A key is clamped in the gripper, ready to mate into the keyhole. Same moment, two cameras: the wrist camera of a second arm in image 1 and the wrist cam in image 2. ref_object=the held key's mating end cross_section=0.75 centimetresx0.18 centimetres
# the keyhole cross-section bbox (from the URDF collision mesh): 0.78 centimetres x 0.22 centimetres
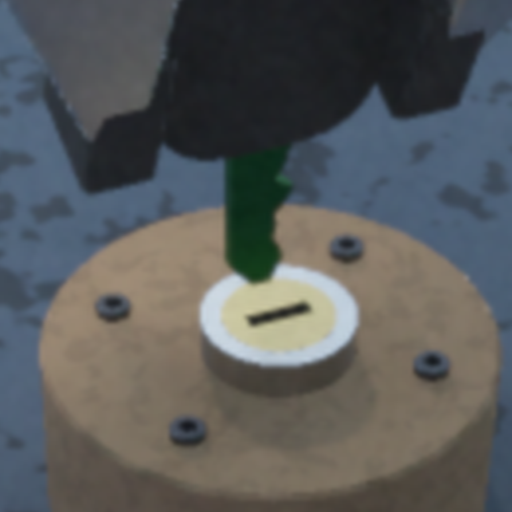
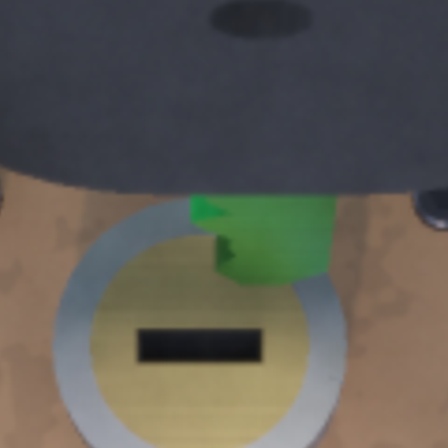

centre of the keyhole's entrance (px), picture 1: [278, 314]
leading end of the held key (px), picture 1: [258, 278]
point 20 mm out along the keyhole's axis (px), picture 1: [283, 170]
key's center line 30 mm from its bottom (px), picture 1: [263, 45]
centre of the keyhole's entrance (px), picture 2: [199, 346]
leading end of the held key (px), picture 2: [261, 269]
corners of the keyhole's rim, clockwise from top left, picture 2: [135, 328], [263, 328], [263, 364], [135, 364]
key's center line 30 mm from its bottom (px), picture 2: [261, 74]
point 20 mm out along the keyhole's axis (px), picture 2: [187, 253]
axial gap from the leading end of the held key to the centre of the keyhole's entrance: 8.0 mm
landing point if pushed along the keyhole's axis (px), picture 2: [261, 305]
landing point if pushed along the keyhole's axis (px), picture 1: [256, 334]
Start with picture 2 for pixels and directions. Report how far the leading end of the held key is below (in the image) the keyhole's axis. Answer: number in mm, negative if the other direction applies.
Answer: -2.5
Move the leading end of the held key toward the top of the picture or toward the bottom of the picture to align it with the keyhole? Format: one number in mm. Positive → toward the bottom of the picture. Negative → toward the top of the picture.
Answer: 2.5
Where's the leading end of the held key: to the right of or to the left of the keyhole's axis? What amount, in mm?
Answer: right, 3.8 mm
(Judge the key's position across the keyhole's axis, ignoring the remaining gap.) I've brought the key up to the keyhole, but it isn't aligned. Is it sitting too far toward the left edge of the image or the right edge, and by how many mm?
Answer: The right edge, 3.8 mm
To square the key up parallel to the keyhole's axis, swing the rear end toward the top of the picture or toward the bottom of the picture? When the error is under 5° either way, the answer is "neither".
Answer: neither
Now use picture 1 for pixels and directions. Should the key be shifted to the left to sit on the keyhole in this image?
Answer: No
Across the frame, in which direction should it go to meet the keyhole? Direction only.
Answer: right
